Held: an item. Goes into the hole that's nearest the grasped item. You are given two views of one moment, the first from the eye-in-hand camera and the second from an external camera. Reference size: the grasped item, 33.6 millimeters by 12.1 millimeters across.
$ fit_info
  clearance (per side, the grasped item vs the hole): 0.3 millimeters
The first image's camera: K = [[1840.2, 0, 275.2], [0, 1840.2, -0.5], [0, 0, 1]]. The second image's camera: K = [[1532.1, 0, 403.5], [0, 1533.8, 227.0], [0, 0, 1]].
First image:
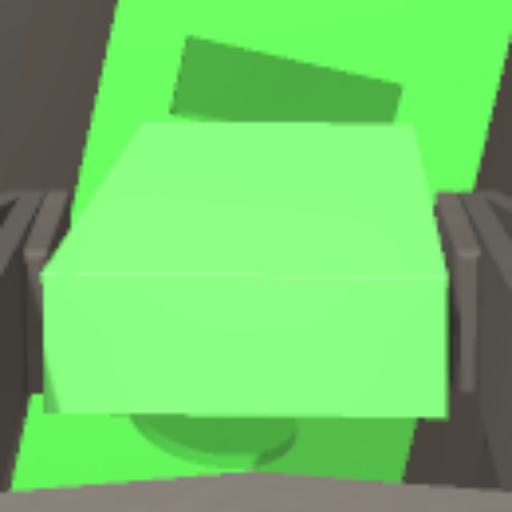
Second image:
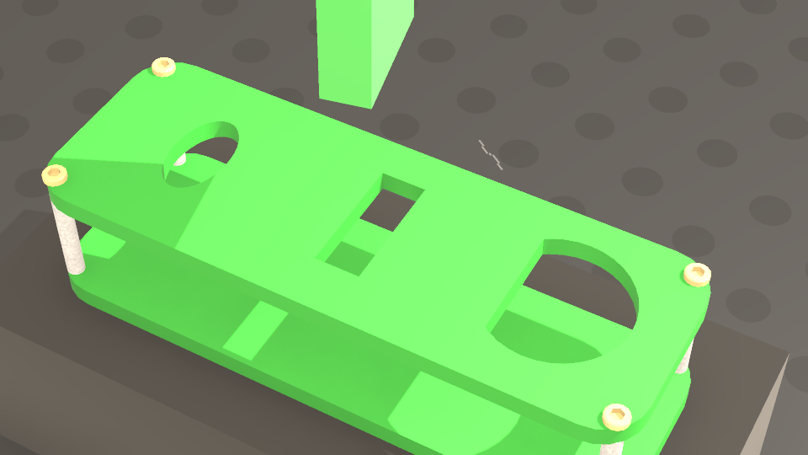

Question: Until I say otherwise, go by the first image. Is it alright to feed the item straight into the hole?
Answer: No. Twist the item 13° clockwise, as seen from its rear end. Then guide it straight in.
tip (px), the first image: (277, 170)
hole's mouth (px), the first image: (285, 99)
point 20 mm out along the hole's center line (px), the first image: (283, 122)
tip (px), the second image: (367, 56)
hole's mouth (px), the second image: (371, 223)
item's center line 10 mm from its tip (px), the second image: (367, 22)
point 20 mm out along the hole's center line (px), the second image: (369, 166)
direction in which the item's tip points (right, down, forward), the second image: [-0.01, 0.69, 0.72]
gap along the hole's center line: 55.1 mm
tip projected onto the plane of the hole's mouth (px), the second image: (371, 223)
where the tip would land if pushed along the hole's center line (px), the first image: (285, 99)
